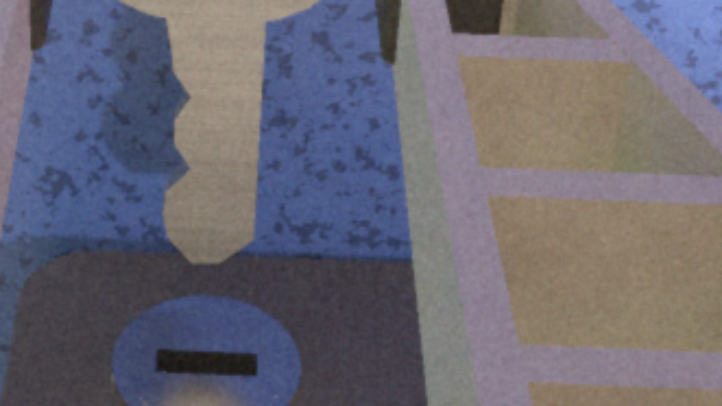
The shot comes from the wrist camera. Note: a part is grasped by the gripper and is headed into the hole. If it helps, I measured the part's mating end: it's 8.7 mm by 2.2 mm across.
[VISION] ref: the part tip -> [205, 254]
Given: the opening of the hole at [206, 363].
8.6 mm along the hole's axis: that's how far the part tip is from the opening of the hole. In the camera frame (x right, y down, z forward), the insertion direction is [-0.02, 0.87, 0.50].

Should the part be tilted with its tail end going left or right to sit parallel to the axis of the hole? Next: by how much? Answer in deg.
0°
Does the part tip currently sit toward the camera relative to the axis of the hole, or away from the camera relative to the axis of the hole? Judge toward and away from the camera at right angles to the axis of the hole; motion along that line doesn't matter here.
away
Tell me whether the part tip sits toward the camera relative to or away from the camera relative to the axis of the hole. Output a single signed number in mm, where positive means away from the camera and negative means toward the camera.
+5.0
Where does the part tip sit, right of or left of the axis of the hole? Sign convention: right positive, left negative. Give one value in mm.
-0.5
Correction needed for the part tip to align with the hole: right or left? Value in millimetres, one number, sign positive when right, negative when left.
+0.5
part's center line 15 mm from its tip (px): [209, 126]
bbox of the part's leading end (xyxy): [190, 245, 219, 263]
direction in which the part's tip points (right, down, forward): [-0.02, 0.87, 0.50]
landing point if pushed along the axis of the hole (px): [202, 323]
